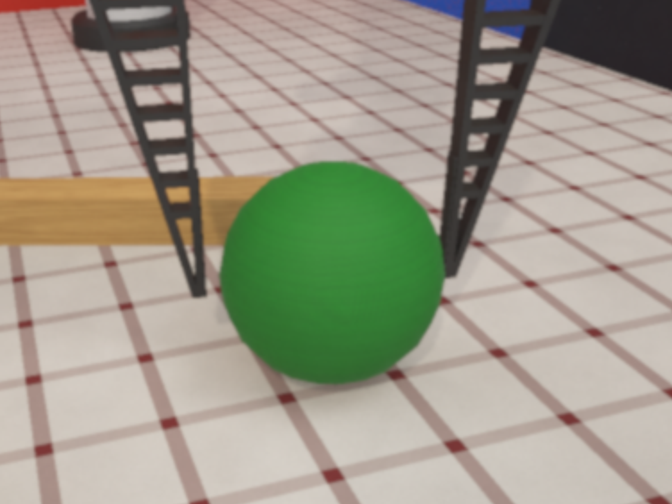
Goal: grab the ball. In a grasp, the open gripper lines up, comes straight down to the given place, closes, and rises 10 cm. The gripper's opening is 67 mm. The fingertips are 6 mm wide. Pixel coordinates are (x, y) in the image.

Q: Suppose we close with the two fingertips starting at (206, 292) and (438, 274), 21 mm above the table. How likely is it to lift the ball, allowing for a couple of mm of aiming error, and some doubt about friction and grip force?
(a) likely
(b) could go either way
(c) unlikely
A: a
